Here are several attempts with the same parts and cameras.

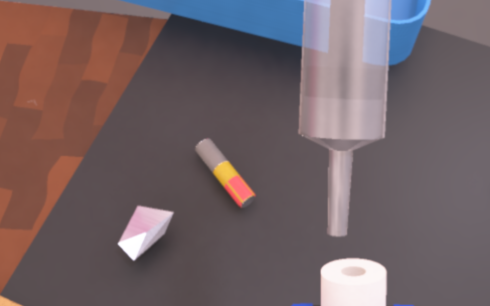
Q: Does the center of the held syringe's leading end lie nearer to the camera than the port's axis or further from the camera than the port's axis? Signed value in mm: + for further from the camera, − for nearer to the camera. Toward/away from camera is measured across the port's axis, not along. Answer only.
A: 1.9
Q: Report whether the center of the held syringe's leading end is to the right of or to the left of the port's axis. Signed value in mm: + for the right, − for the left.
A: -3.4
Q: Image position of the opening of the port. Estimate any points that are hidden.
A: (353, 271)
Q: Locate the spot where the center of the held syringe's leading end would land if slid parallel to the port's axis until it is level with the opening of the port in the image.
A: (336, 267)

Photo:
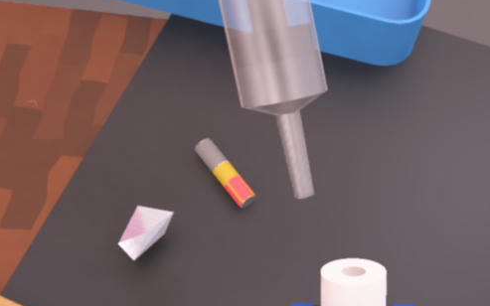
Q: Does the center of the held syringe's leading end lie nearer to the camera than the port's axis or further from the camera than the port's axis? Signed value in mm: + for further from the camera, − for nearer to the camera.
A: 2.7
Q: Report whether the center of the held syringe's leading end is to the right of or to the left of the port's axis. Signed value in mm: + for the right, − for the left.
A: -10.0
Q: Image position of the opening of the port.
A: (353, 271)
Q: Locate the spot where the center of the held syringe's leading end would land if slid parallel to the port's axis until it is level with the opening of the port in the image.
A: (304, 266)

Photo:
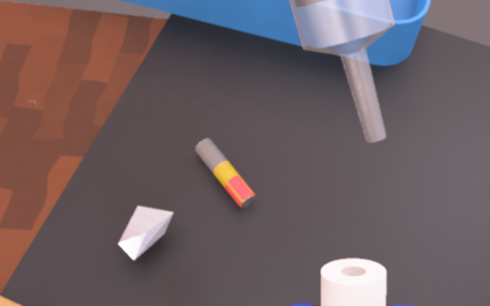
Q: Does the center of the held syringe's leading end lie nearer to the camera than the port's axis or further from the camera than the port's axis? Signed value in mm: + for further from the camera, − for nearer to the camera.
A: -3.6
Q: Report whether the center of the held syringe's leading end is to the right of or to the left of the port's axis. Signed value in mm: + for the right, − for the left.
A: 4.2
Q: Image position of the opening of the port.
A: (353, 271)
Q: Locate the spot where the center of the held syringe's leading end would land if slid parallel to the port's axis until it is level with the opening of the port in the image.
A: (374, 278)

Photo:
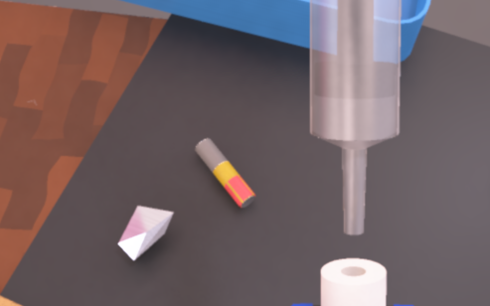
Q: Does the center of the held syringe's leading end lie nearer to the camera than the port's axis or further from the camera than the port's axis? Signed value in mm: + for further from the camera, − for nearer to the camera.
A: 0.0
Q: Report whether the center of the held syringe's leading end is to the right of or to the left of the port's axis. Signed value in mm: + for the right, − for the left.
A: 0.0
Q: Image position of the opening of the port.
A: (353, 271)
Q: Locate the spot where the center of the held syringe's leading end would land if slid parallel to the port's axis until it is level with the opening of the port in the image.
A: (353, 271)
